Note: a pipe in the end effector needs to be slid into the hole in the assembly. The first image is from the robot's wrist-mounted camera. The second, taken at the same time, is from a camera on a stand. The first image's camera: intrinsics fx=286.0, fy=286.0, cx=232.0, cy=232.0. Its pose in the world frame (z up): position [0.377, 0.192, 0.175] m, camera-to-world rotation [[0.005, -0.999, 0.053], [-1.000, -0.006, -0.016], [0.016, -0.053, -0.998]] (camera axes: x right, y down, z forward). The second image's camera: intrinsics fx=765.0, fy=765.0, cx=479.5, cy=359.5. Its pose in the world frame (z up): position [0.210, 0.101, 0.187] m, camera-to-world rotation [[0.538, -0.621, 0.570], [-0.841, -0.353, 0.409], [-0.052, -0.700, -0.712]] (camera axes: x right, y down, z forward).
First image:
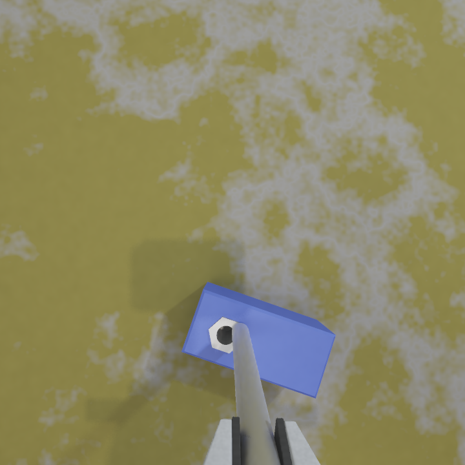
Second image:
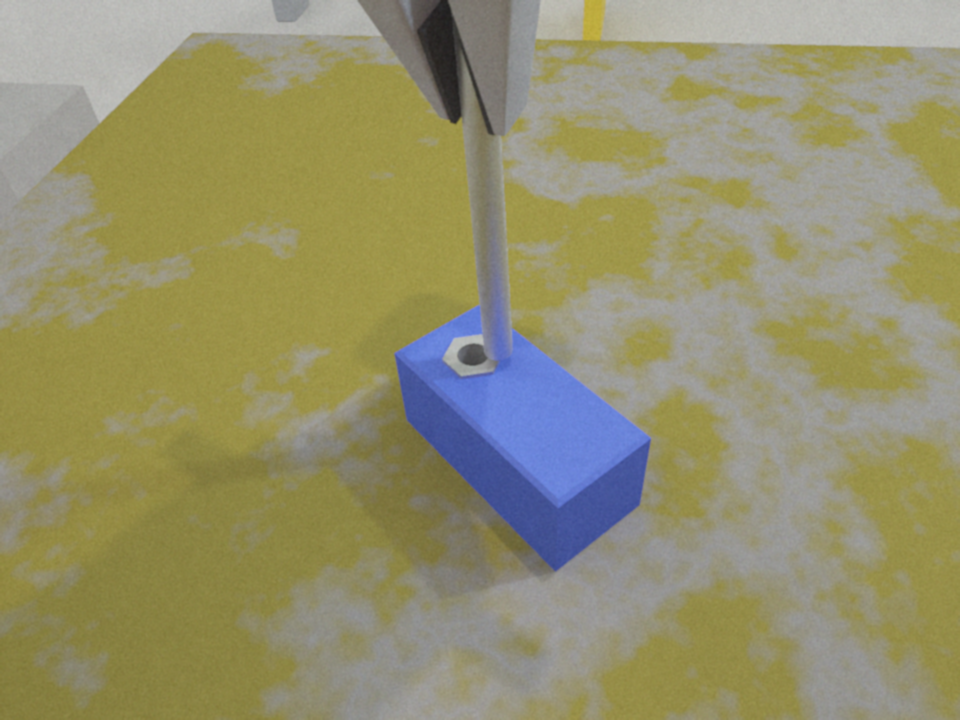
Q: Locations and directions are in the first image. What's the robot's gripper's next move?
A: Swing the pipe's back end 2° toward the viewer, pivoting on its tip. Shift the pipe 7.1 mm to the left and 2.3 mm away from the viewer. Then push it straight in.
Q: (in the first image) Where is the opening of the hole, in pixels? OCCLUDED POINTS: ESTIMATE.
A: (225, 335)
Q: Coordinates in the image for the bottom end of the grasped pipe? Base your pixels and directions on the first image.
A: (240, 331)
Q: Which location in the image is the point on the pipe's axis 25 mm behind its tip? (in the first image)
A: (243, 352)
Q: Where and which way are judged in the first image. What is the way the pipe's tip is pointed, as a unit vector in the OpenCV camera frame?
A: [-0.02, 0.01, 1.00]
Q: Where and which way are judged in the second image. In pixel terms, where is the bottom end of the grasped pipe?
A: (498, 349)
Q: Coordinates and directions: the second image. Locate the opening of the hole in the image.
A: (473, 354)
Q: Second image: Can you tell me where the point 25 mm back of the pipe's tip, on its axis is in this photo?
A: (493, 283)
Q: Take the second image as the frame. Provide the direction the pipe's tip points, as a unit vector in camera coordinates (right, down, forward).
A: [0.07, 0.67, 0.74]
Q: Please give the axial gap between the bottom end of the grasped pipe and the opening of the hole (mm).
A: 2.9
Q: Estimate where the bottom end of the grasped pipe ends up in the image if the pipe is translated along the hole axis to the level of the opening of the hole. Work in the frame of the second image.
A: (498, 357)
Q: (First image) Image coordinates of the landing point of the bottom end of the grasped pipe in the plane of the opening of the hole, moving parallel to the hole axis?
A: (240, 329)
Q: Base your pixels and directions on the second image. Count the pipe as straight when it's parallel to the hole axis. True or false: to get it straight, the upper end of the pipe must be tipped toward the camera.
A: False
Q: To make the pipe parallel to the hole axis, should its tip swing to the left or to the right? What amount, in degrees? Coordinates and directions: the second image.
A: 1° left
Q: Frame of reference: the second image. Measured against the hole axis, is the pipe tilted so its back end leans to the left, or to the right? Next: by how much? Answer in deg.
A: 1° left
